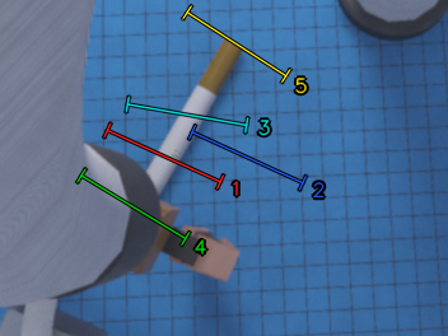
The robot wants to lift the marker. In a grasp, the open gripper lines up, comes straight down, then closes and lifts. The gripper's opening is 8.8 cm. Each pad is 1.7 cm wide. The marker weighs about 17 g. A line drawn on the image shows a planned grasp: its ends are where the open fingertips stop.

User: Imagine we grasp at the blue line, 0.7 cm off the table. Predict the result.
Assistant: A finger hits the marker on the way in.
